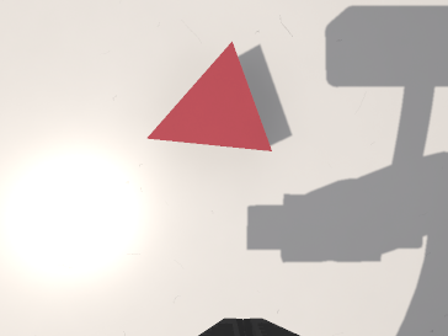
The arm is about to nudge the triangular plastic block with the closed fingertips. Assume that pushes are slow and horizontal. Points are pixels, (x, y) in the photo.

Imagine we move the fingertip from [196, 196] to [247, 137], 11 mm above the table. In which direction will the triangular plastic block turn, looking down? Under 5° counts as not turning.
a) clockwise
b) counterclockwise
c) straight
b
